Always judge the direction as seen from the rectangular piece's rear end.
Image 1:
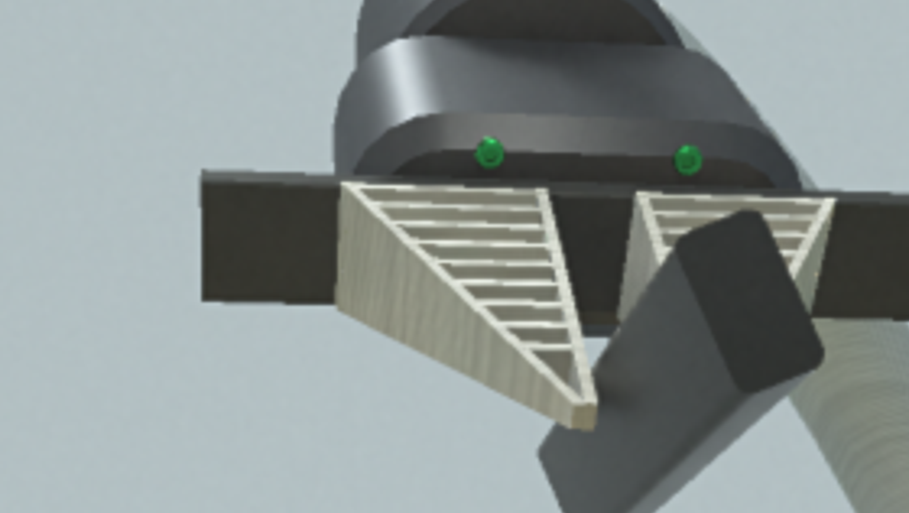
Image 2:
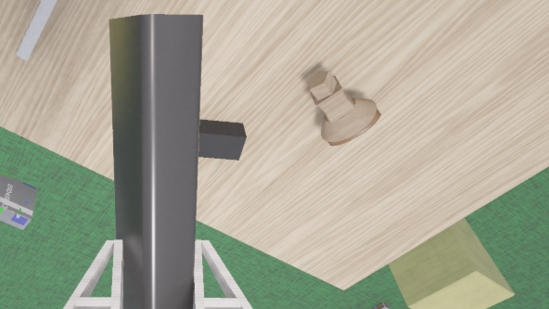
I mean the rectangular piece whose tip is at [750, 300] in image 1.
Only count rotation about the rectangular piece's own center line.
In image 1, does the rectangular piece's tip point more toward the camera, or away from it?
toward

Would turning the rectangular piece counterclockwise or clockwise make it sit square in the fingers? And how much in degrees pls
counterclockwise, 23 deg

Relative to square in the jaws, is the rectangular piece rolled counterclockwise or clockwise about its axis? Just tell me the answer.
clockwise
